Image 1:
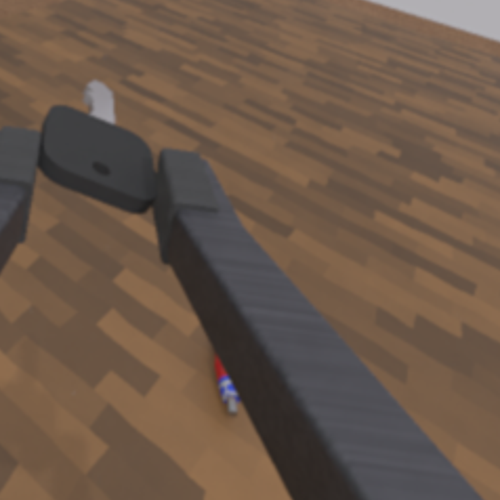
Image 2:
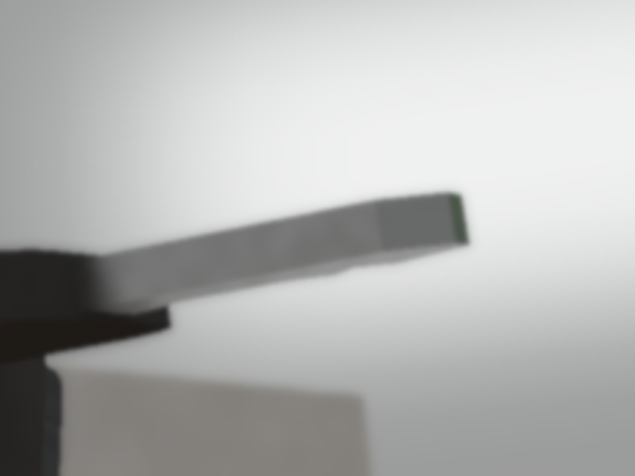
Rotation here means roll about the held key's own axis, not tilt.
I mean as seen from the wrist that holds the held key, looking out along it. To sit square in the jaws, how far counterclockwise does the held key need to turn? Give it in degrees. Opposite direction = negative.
15.8

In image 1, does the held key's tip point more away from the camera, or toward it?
away
